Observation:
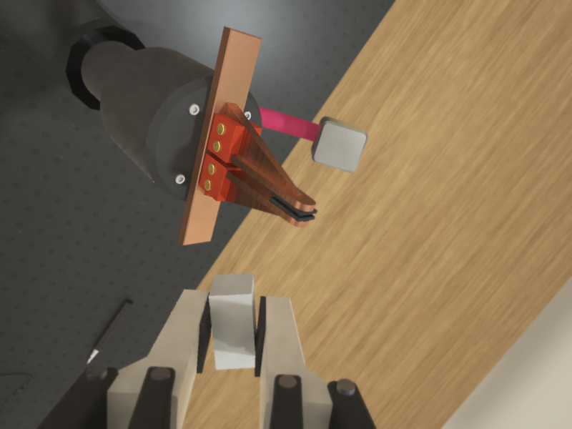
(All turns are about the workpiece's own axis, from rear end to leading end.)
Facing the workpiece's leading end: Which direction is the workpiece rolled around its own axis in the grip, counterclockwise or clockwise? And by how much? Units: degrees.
9° clockwise

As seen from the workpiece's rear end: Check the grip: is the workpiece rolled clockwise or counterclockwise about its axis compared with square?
Counterclockwise

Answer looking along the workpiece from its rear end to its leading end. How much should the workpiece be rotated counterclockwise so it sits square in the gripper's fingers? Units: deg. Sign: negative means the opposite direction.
-9
